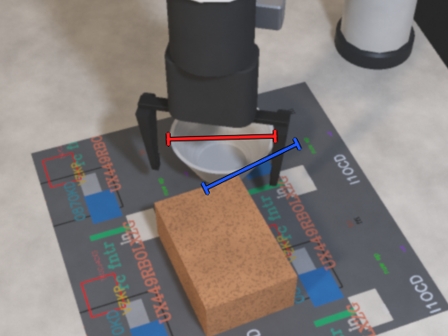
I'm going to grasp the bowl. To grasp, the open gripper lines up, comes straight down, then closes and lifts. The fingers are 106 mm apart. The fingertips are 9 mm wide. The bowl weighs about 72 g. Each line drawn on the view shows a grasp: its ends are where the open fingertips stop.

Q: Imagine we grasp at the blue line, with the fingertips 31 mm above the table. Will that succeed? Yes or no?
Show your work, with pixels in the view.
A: Open fingertips: (205, 188) and (297, 143)
Way in: clear.
The fingers overlap it by 12 mm from their tips.
They meet a corner or a slope.
That's too steep for friction to hold.
Answer: No
